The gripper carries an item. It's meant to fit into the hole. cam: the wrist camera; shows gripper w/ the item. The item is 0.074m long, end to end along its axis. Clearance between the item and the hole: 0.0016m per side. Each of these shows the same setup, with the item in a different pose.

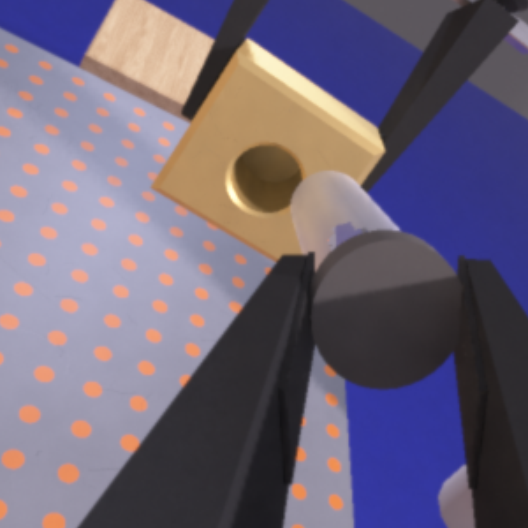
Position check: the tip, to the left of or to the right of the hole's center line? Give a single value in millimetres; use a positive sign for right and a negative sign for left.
16.3
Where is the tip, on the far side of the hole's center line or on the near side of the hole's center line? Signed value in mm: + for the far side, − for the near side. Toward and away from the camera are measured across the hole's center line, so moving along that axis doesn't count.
-8.7
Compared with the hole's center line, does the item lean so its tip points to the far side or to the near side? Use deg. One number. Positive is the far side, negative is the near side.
8.2
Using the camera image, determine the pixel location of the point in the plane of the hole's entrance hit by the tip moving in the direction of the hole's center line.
(326, 158)
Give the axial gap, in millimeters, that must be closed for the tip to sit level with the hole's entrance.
43.3 mm

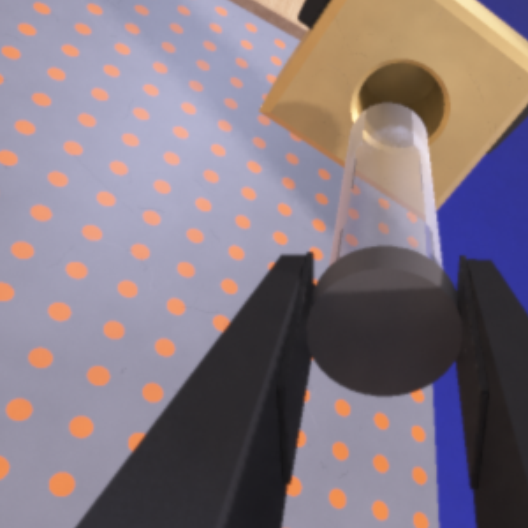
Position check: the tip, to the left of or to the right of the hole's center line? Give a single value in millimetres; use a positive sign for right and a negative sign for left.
-2.7
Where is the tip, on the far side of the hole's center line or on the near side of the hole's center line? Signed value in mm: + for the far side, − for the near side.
4.6
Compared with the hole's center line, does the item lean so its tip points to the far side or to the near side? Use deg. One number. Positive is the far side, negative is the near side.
0.4
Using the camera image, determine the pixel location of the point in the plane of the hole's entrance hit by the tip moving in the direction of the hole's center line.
(388, 126)
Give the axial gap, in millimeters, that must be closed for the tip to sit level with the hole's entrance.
8.0 mm

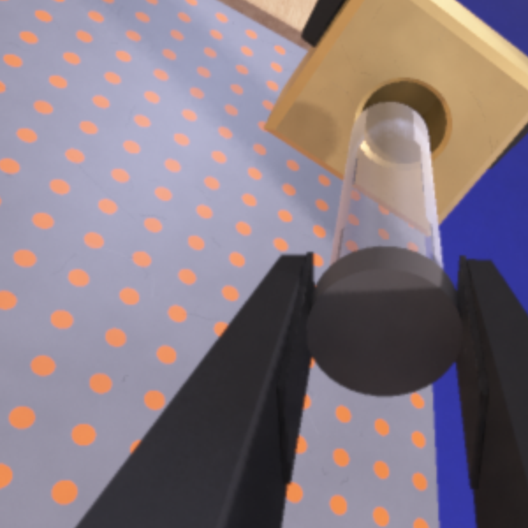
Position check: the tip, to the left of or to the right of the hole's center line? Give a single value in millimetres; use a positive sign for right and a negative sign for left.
-3.2
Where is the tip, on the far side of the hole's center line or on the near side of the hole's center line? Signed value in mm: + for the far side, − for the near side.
0.0
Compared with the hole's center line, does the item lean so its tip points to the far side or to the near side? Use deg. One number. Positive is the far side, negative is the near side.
0.0
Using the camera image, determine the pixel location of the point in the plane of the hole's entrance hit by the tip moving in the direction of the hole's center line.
(389, 125)
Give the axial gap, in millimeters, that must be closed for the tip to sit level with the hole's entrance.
8.4 mm

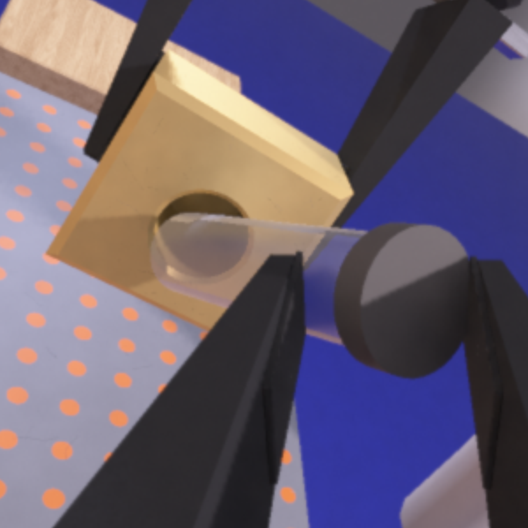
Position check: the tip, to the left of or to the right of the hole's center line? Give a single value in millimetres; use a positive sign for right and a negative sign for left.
-2.4
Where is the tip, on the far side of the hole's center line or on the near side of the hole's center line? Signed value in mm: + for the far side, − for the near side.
1.2
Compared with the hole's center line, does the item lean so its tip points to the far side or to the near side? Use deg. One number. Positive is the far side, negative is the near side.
22.0
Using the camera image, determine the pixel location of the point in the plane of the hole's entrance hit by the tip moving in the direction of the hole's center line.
(190, 241)
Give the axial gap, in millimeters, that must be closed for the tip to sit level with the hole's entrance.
6.2 mm

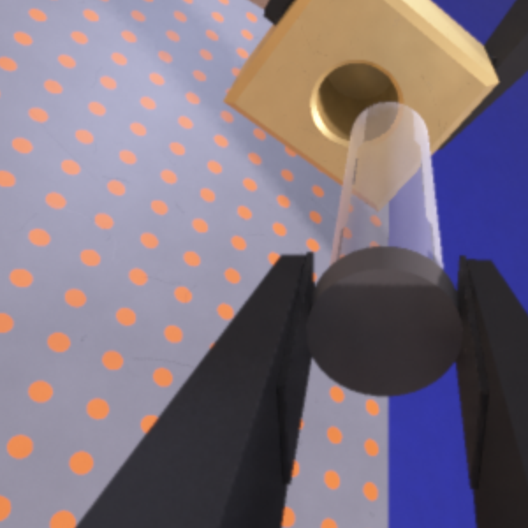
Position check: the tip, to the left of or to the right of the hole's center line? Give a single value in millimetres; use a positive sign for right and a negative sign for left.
7.8
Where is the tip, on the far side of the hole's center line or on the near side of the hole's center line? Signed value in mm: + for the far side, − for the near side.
0.4
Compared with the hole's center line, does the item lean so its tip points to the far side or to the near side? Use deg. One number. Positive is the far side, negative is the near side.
2.1
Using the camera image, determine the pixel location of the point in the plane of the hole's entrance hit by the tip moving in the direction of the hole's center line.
(388, 108)
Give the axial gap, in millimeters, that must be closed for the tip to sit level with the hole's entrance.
19.0 mm

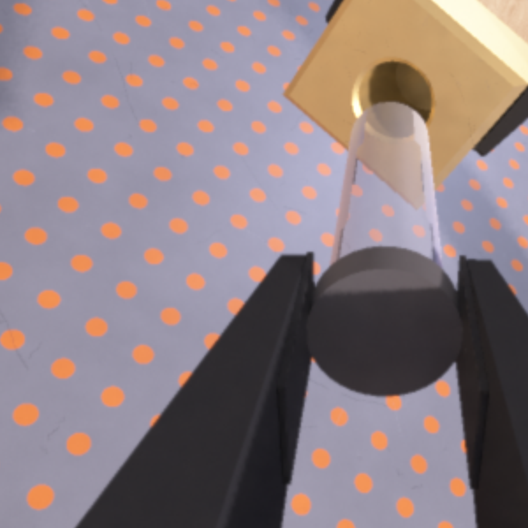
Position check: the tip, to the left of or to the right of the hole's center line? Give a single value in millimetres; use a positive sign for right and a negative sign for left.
8.9
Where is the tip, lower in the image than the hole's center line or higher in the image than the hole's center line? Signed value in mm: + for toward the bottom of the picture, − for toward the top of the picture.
1.0
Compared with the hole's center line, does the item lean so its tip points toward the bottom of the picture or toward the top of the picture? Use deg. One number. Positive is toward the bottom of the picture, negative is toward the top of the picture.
-3.9
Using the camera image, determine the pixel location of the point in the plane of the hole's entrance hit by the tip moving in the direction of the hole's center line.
(425, 107)
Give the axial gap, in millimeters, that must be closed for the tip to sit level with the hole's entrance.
28.6 mm

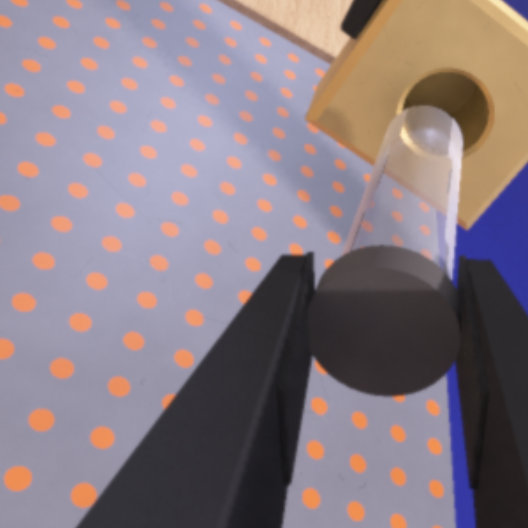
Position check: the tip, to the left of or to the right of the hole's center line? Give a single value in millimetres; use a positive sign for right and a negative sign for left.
-5.6
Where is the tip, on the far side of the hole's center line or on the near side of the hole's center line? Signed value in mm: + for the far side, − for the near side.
2.0
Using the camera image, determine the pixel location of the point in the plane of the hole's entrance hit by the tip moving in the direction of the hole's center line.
(422, 128)
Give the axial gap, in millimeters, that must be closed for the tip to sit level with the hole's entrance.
9.3 mm

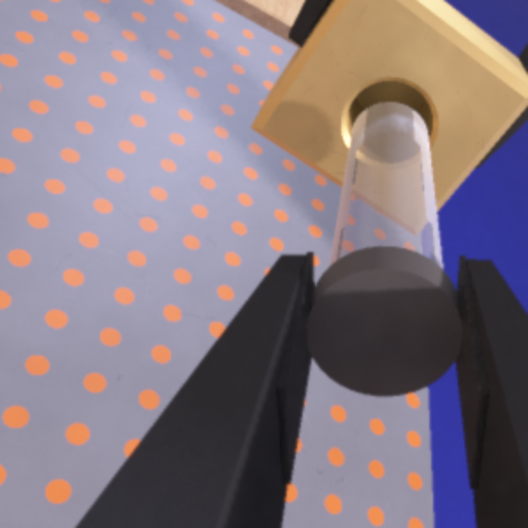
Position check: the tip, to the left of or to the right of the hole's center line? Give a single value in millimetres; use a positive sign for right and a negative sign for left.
0.0
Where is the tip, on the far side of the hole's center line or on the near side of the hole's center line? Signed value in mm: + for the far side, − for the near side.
0.0
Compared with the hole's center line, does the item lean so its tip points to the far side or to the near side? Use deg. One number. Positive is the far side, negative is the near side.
0.0
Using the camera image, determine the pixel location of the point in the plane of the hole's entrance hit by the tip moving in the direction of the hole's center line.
(389, 124)
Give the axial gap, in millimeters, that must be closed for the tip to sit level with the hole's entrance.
8.8 mm
